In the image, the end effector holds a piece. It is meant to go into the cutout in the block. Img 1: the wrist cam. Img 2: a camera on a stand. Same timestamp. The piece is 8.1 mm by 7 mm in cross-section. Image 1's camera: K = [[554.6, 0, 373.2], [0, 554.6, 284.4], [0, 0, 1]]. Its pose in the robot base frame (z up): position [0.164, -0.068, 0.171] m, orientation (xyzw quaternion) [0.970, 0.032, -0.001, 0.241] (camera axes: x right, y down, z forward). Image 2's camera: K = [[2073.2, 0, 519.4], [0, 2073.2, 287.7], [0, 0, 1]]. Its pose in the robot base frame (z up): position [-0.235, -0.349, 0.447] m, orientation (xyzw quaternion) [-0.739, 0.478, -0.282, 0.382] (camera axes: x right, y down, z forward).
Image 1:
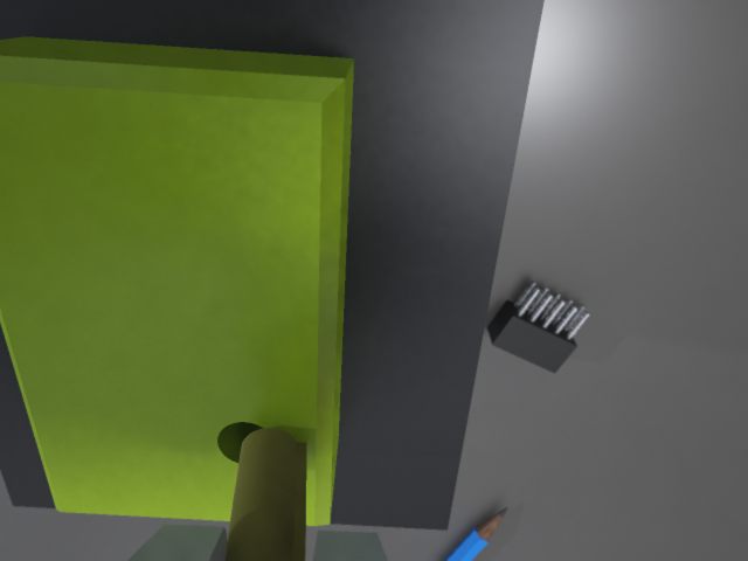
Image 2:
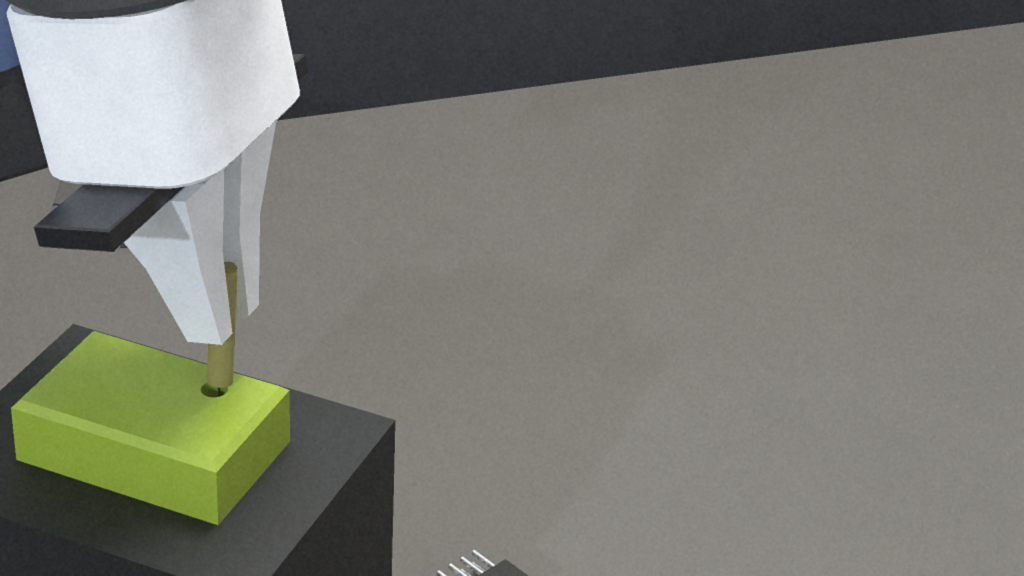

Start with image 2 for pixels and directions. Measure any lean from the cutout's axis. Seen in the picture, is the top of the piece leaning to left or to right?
right

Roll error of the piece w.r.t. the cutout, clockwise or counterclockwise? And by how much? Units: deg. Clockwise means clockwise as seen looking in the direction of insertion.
Counterclockwise, 1°

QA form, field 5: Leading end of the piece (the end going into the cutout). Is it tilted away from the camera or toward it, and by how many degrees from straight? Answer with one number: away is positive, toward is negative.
-6°

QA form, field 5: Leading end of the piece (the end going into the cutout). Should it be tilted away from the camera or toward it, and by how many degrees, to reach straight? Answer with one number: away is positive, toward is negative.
6°

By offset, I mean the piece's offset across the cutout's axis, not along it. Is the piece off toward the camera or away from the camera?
away from the camera

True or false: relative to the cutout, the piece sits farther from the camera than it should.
True

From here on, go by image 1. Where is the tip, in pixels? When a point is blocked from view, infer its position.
(269, 449)

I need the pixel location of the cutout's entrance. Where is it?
(246, 444)

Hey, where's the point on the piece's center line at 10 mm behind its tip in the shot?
(263, 515)

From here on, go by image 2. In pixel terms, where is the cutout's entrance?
(214, 389)

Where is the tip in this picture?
(220, 381)

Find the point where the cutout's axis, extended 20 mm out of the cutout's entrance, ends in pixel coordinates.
(212, 327)

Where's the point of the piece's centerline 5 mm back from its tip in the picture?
(220, 364)

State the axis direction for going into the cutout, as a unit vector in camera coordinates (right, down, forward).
[-0.05, 0.83, 0.55]

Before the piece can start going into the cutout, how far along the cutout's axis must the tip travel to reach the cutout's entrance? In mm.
0.7 mm

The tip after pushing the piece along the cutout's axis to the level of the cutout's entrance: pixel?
(220, 383)

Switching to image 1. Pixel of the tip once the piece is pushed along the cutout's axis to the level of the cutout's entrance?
(270, 445)
